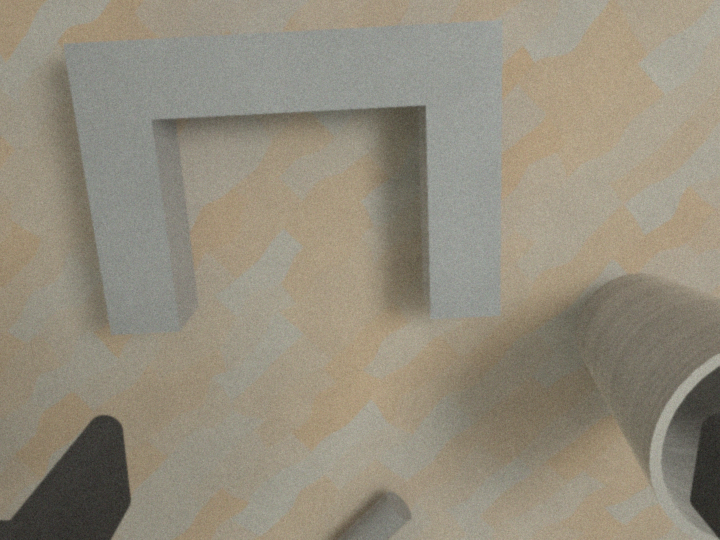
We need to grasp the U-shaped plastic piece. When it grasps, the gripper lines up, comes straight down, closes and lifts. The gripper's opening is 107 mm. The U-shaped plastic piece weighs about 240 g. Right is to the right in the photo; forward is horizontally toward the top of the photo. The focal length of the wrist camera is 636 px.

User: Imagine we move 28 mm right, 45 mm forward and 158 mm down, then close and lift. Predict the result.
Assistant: It's held firmly, and lifts cleanly.
